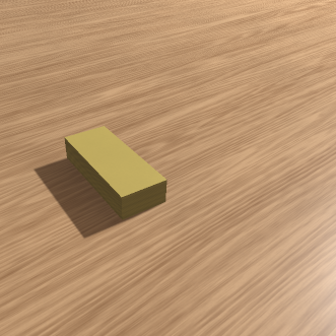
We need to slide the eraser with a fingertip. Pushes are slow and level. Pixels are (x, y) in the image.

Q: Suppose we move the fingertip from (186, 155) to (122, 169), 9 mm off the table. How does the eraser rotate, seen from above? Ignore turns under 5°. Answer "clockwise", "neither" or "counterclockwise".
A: clockwise
